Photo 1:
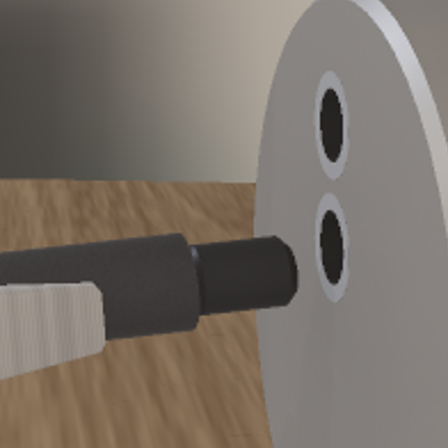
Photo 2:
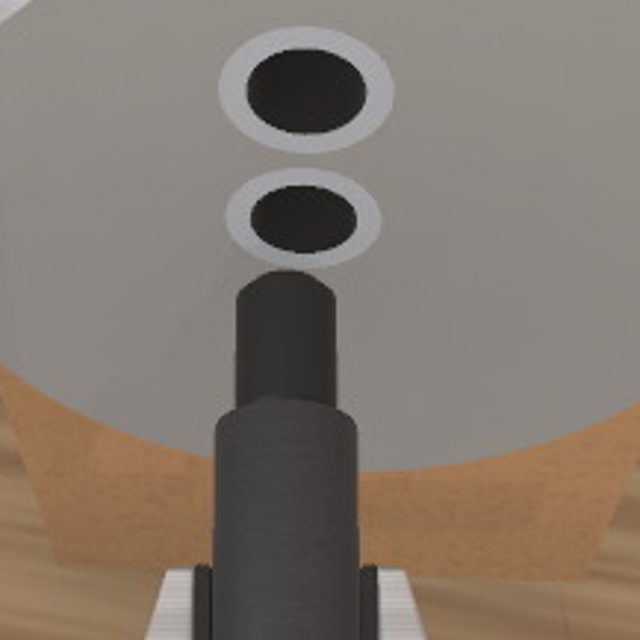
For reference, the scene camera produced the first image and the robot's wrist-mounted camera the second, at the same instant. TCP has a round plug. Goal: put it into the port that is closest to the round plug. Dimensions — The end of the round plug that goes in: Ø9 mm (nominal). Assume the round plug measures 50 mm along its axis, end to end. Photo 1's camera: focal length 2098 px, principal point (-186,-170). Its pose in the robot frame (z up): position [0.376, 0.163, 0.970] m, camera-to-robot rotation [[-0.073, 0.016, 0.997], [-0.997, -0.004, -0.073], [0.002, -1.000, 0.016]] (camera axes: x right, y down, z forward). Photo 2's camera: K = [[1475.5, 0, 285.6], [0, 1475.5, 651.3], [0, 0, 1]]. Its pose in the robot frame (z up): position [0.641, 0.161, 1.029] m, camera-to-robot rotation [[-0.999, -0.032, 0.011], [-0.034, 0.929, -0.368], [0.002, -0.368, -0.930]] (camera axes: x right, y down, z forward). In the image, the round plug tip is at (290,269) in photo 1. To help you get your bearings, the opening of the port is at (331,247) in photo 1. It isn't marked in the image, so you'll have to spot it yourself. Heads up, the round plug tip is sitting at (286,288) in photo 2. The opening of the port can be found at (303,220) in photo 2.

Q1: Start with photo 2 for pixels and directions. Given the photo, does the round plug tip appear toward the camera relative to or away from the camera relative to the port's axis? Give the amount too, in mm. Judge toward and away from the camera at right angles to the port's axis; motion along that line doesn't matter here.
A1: Away, 3 mm

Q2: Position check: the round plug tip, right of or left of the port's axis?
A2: Left

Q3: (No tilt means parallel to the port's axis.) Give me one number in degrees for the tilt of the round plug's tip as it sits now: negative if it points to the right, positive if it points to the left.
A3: +2°

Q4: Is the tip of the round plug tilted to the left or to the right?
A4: The tip is tilted to the left.

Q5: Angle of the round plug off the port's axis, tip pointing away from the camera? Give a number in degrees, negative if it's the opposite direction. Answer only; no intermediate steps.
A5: -5

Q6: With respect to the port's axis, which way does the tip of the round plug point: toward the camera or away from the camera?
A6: Toward

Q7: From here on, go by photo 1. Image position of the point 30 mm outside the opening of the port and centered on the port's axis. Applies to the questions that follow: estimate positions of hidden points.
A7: (102,249)

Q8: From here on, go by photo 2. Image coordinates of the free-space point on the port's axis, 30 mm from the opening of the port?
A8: (292,522)

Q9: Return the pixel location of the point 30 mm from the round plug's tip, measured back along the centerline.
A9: (286,606)

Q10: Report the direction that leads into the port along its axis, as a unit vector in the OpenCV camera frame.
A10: [0.03, -0.93, 0.37]

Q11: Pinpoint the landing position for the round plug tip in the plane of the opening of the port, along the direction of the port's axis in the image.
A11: (287,241)

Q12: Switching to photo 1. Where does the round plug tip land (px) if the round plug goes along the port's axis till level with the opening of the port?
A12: (328,269)

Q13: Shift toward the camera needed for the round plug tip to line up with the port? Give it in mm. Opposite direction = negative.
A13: 2

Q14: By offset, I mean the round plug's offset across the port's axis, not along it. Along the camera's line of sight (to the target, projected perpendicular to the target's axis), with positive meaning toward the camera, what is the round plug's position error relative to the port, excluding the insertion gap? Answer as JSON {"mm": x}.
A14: {"mm": -2}
